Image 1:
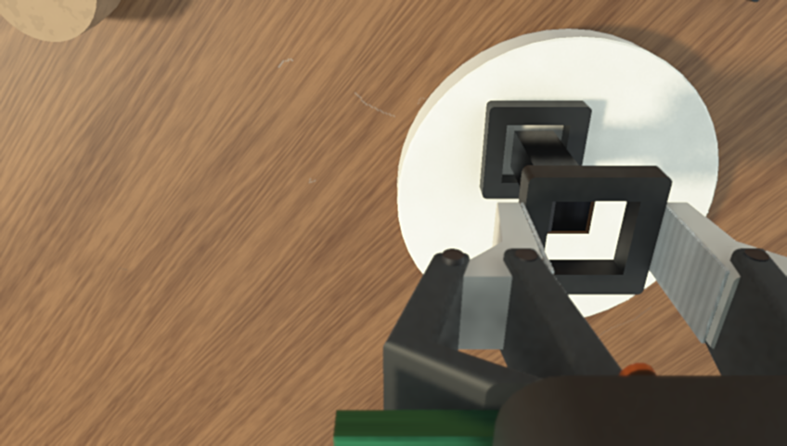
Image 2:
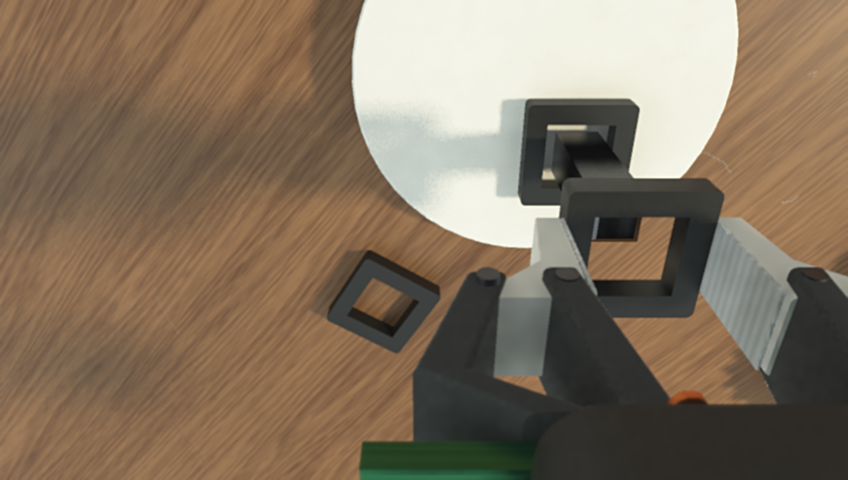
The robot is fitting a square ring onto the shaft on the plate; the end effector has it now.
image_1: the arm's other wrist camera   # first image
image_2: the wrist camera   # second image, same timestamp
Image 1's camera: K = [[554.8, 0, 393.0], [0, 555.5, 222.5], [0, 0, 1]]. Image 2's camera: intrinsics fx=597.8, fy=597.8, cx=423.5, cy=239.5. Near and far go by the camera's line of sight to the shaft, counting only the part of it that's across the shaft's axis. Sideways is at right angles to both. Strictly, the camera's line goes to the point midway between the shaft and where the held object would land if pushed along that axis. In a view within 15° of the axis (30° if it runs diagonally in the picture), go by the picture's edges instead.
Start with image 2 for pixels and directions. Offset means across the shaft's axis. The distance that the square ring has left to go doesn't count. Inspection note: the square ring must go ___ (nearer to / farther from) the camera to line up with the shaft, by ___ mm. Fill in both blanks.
Nearer to, 1.3 mm

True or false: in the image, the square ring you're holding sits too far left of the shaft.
True

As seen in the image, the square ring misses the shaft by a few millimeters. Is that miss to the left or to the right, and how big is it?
To the left, 1.0 mm
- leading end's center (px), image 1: [580, 225]
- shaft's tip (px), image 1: [570, 216]
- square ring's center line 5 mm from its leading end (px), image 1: [585, 234]
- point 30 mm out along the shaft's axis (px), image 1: [606, 276]
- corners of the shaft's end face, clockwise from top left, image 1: [555, 200], [591, 200], [585, 231], [550, 231]
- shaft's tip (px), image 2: [617, 222]
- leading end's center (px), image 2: [625, 242]
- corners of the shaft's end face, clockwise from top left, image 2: [601, 204], [640, 204], [633, 238], [595, 238]
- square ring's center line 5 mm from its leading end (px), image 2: [631, 252]
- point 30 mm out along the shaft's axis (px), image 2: [656, 285]
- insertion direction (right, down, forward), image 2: [0.00, -0.49, 0.87]
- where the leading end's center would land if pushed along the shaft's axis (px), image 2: [616, 227]
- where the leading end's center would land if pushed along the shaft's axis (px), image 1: [572, 211]
